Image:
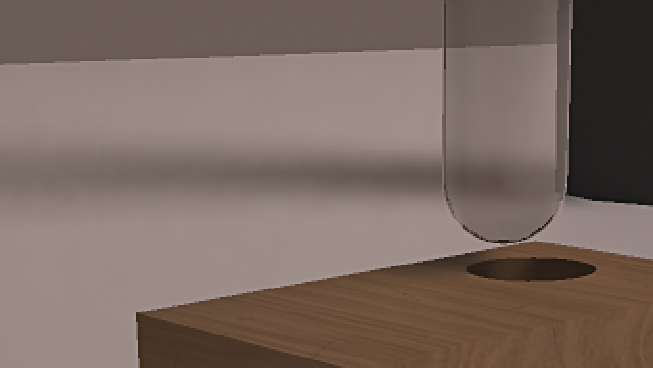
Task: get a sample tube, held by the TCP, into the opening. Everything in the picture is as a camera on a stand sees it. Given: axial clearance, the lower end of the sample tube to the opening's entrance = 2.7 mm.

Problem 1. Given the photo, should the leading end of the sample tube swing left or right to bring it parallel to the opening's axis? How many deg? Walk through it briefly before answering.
Leading end at (503, 241)
20 mm back along its center line: (506, 73)
If it were straight, that would be at (506, 73)
The difference has a component of 0.0 px right
At about 8.51 px/mm, that's 0.0 / 8.51 = 0.0 mm
Its rear end leans asin(0.0 / 20) = 0° that way
Answer: 0 deg
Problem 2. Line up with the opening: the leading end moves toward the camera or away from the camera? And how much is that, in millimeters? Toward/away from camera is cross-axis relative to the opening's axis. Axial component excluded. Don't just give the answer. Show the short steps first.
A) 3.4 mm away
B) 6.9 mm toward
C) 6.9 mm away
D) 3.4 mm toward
Leading end at (503, 241), opening at (530, 268)
Gap along the axis ≈ 2.7 mm
Pushed straight in, it lands at (503, 263)
Its miss has a component of 5.2 px away from the camera
Scale that way ≈ 1.52 px/mm
Offset = 5.2 / 1.52 = 3.4 mm
Answer: D
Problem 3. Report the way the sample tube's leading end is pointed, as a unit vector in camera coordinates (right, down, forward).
[0.03, 0.95, 0.32]
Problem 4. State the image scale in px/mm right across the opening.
8.4
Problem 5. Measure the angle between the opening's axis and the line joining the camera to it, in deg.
79
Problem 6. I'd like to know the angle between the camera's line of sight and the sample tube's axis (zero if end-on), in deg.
80
